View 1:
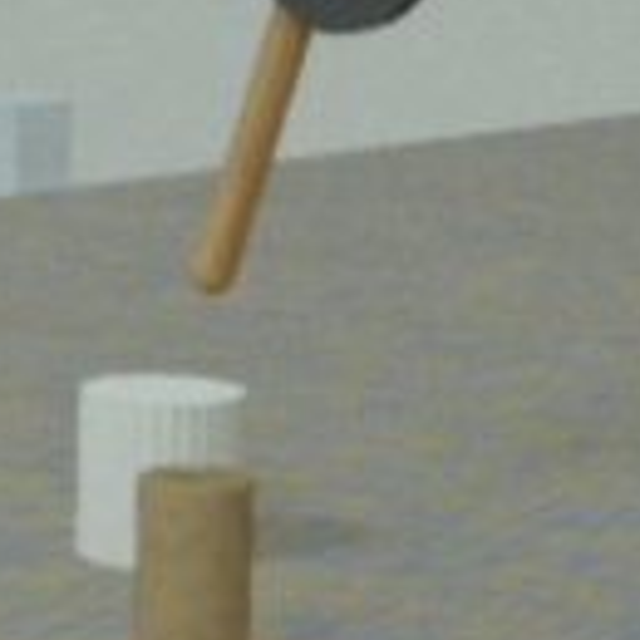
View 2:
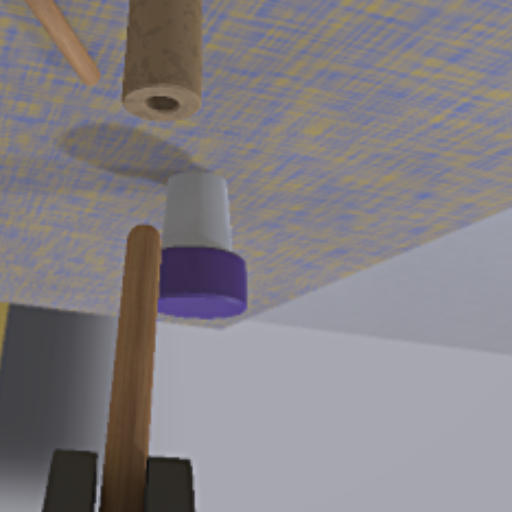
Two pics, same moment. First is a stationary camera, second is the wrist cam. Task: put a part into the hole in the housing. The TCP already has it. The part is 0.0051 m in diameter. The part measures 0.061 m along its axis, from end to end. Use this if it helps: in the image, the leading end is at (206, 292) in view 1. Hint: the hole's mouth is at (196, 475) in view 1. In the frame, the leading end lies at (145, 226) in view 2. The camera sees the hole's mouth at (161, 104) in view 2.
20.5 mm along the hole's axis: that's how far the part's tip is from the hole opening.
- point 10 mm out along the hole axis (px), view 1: (199, 387)
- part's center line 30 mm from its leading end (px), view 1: (288, 34)
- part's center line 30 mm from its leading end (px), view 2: (126, 451)
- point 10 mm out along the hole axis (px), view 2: (158, 161)
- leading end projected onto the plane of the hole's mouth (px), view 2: (151, 104)
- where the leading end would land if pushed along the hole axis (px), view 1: (200, 472)

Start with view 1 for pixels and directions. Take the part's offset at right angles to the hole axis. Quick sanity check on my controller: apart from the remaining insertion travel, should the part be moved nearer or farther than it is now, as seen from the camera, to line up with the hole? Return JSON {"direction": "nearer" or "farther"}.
{"direction": "nearer"}

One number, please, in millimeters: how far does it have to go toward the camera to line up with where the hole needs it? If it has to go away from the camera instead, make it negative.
+1.5 mm

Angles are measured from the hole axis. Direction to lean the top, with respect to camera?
Away from the camera.

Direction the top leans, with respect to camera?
Toward the camera.

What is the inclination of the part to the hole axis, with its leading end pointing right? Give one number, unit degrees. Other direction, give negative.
-16

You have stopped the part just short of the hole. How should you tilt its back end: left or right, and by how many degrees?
Left, 16°
